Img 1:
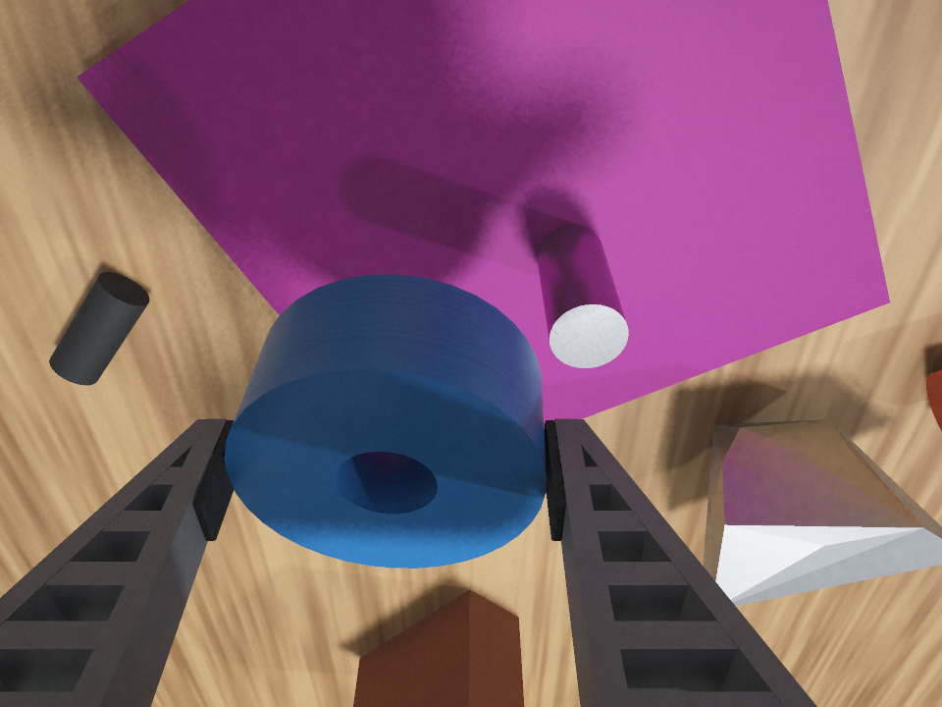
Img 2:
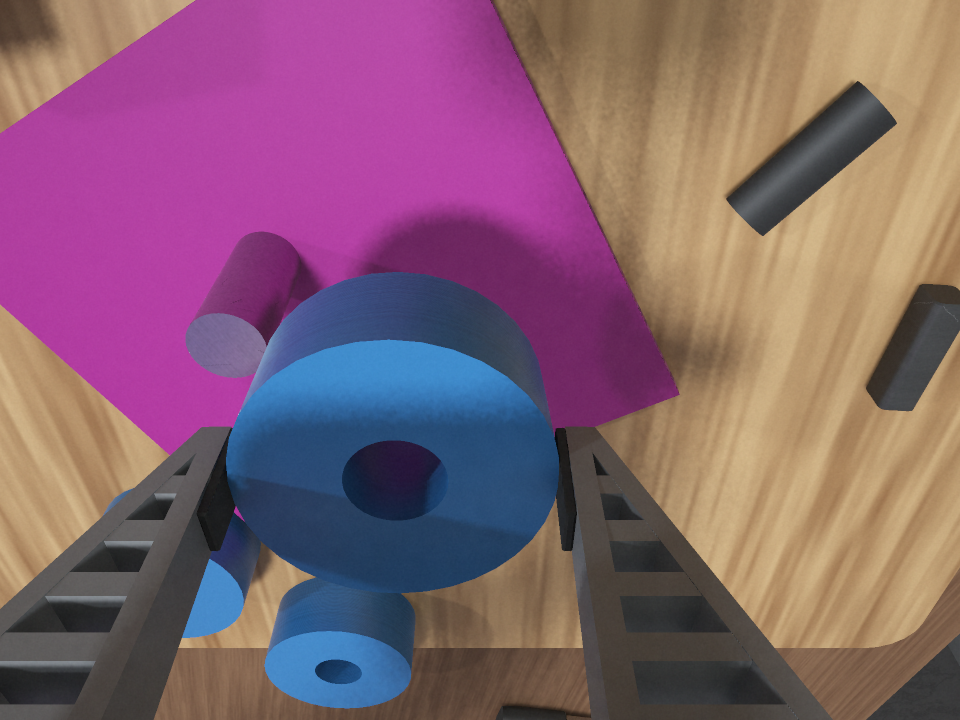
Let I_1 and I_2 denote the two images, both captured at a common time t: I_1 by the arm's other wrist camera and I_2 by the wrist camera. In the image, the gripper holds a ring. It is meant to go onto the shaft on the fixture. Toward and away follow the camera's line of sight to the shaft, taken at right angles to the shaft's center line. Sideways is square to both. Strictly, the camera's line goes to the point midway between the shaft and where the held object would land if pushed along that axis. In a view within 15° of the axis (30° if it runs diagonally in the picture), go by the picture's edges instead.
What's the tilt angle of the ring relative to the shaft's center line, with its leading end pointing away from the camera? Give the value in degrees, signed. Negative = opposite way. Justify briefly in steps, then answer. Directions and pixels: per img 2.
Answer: Leading end at (403, 399)
20 mm back along its center line: (395, 481)
If it were straight, that would be at (390, 491)
The difference has a component of 10.0 px nearer to the camera
At about 4.97 px/mm, that's 10.0 / 4.97 = 2.0 mm
Its back end leans asin(2.0 / 20) = 6° that way, so its leading end points further from the camera
Answer: 6

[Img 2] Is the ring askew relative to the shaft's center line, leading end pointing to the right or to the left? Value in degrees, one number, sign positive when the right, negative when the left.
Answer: 0

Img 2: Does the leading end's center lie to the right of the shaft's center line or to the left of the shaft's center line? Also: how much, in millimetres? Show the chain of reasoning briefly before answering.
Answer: Leading end at (403, 399), shaft at (226, 346)
Gap along the axis ≈ 14.3 mm
Pushed straight on, it lands at (409, 348)
Its miss has a component of 175.7 px to the right
Scale that way ≈ 5.66 px/mm
Offset = 175.7 / 5.66 = 31.0 mm
Answer: 31.0 mm right
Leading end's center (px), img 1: (402, 386)
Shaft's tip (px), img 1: (588, 337)
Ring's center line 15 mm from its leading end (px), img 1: (390, 456)
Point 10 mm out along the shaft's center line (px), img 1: (596, 371)
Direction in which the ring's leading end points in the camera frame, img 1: [0.04, -0.67, 0.74]
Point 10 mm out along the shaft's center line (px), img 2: (209, 381)
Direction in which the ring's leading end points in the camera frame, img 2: [-0.04, -0.53, 0.85]
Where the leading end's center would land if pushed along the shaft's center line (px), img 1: (408, 335)
